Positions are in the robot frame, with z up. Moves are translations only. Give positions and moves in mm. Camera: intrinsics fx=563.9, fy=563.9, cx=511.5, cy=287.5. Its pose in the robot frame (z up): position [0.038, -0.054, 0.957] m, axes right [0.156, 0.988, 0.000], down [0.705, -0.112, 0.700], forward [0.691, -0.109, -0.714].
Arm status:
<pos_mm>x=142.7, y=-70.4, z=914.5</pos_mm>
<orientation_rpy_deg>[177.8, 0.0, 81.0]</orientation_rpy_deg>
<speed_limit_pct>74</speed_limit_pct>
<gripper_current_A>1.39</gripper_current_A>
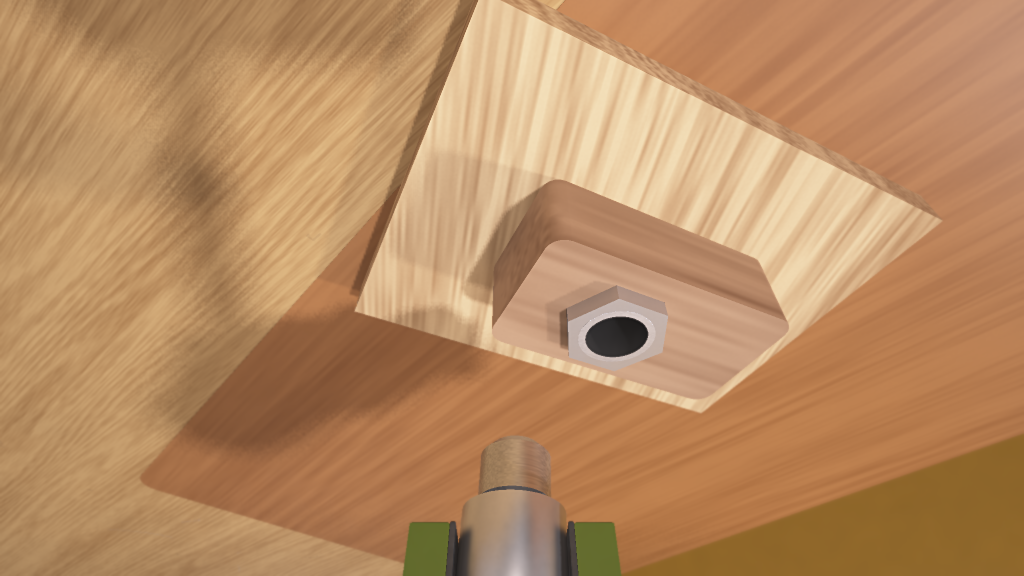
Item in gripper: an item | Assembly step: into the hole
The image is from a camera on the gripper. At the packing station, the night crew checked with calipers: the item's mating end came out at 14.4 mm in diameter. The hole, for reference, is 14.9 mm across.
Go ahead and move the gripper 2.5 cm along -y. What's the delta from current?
x=0.0, y=-25.0, z=0.0
